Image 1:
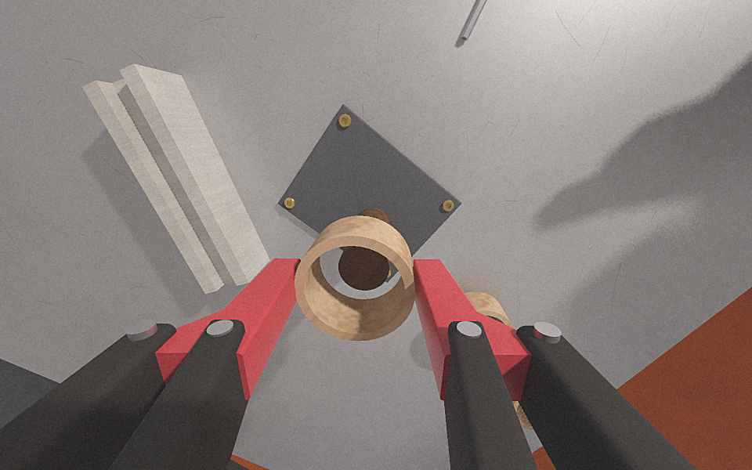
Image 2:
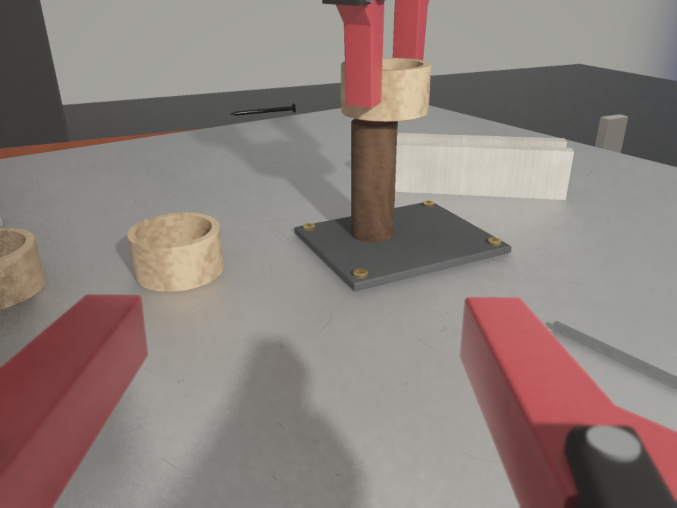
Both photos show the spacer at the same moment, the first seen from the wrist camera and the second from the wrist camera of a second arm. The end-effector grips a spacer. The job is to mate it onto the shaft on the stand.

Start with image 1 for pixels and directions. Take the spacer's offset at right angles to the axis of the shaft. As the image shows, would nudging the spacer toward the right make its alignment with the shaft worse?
No
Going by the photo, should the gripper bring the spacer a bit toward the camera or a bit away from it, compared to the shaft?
A bit away from the camera, 4 mm.
